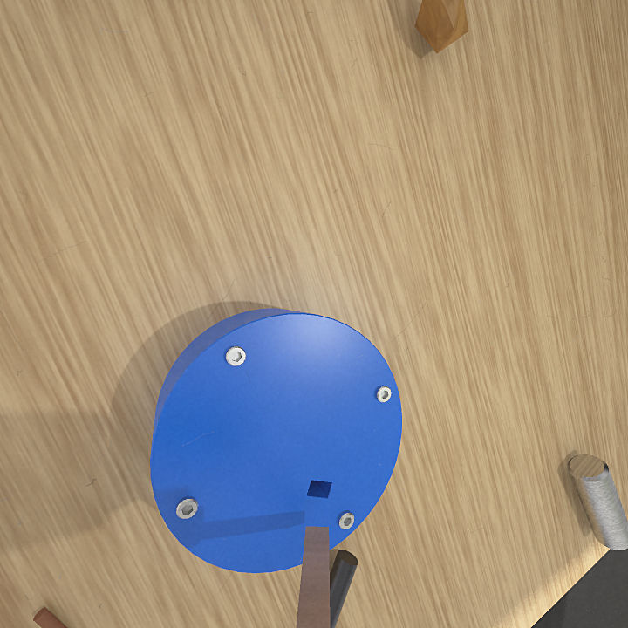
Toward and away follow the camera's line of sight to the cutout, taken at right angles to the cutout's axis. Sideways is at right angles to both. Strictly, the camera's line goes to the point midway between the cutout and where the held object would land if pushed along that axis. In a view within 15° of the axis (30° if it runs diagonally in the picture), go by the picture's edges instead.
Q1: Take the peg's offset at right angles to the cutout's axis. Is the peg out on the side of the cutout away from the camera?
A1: Yes
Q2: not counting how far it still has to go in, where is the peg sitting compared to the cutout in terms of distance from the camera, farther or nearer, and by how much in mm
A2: farther, 6 mm
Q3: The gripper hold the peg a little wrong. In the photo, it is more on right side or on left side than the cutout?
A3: Left side
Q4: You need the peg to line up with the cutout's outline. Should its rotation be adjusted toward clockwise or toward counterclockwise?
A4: It should be adjusted toward clockwise.
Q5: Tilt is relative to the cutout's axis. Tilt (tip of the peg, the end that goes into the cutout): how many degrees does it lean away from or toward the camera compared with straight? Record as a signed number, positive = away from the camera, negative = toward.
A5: 17°
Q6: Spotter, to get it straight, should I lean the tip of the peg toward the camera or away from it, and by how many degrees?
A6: Toward the camera, 17°
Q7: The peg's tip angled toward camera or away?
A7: away
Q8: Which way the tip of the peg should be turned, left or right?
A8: It should be turned to the left.
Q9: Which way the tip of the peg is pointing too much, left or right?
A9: It points too much to the right.
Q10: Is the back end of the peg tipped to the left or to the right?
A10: left
